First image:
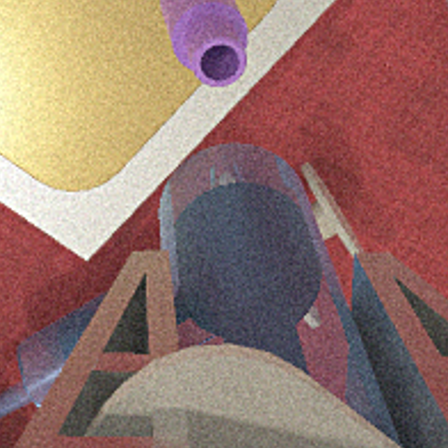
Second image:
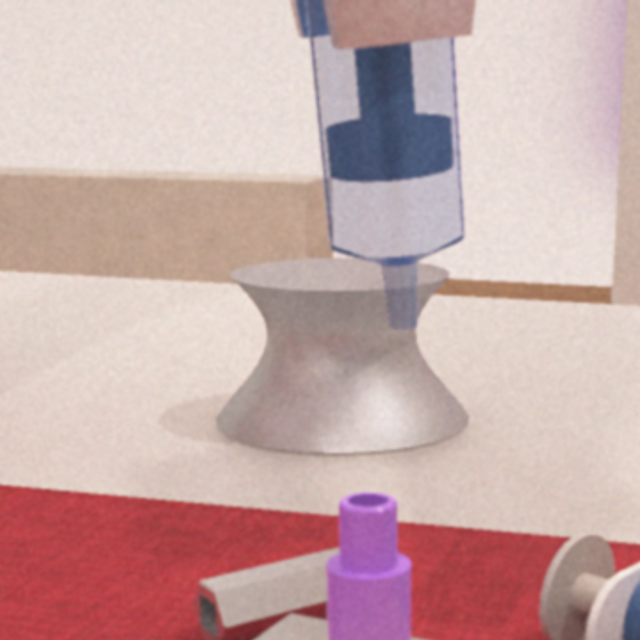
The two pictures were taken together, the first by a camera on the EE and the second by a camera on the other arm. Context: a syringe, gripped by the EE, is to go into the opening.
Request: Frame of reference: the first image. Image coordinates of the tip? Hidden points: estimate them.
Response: (224, 173)

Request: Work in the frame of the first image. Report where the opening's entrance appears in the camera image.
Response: (219, 62)

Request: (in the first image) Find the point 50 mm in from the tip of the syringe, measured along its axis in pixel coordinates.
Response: (273, 395)

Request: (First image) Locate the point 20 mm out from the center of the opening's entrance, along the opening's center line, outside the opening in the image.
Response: (242, 120)

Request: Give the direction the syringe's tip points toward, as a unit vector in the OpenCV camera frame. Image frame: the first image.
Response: [0.01, -0.24, 0.97]

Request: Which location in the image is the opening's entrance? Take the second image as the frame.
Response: (368, 500)

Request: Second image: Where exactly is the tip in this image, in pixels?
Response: (403, 325)

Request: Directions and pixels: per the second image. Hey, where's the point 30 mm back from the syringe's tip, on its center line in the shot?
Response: (386, 105)

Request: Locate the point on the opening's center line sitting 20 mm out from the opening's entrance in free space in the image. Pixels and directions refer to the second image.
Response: (367, 368)

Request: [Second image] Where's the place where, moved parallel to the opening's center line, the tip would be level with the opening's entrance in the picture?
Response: (403, 504)

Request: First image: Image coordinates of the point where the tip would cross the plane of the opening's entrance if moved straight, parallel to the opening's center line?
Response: (197, 89)

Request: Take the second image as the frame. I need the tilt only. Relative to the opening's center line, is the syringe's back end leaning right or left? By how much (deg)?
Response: left, 4 degrees

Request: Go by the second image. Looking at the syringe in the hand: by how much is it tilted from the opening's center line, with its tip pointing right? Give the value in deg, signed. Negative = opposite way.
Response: 4

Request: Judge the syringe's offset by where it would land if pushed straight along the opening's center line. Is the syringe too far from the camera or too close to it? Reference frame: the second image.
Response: Too close to the camera, by 2.2 mm.

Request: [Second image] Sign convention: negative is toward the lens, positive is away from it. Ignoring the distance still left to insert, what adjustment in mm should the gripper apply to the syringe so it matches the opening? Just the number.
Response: 2.2

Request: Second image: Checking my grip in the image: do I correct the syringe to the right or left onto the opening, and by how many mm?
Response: Left, 5.3 mm

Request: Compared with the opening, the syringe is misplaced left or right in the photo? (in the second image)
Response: Right

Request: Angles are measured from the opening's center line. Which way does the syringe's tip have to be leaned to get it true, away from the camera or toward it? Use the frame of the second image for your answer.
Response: Toward
